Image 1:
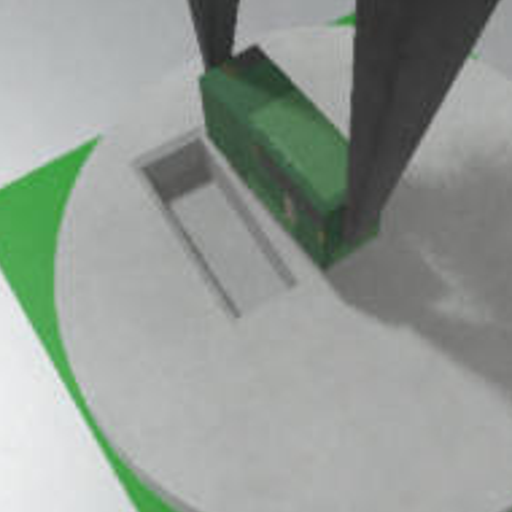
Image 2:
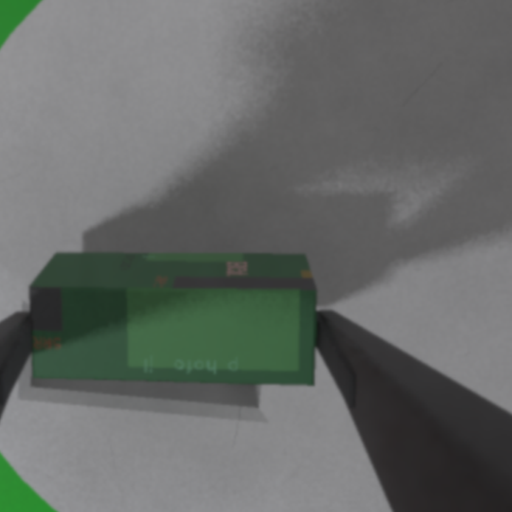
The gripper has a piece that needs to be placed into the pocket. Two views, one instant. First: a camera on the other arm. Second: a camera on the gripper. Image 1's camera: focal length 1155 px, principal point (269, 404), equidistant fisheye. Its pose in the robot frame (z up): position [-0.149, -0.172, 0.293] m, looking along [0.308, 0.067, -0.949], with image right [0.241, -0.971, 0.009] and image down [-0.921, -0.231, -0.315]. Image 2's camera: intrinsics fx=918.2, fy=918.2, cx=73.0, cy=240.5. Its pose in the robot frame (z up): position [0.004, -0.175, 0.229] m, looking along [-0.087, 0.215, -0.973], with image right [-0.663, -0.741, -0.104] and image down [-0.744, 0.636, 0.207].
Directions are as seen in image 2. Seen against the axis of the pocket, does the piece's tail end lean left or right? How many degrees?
left, 4°
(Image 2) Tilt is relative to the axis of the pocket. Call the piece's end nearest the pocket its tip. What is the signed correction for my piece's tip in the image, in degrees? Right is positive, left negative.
-4°
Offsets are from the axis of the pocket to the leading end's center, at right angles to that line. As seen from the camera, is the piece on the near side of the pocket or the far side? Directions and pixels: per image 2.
near
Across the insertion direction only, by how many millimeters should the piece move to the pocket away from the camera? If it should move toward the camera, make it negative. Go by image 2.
+16 mm
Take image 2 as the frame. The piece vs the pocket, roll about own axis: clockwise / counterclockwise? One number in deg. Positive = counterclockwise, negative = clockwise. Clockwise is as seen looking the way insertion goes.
5
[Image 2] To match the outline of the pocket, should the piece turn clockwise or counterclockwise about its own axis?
clockwise
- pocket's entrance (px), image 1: (217, 220)
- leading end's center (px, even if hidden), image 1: (291, 185)
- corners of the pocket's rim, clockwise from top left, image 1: (139, 164), (199, 133), (299, 280), (236, 315)
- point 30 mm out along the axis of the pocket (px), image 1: (212, 151)
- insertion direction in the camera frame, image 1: [-0.01, 0.31, 0.95]
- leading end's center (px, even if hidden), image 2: (178, 293)
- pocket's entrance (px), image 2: (145, 361)
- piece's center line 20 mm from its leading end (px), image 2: (170, 329)
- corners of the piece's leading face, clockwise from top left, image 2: (58, 254), (302, 255), (300, 333), (61, 329)
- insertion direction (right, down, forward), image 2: [0.10, -0.21, 0.97]
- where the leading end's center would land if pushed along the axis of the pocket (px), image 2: (177, 281)
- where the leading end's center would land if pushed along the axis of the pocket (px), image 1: (290, 203)
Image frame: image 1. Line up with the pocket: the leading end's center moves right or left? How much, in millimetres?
left, 16 mm
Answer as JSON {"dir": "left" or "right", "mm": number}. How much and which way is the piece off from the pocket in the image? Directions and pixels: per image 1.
{"dir": "right", "mm": 16}
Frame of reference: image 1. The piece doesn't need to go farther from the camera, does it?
No, it doesn't.
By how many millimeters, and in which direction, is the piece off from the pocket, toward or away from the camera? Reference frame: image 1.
4 mm away from the camera
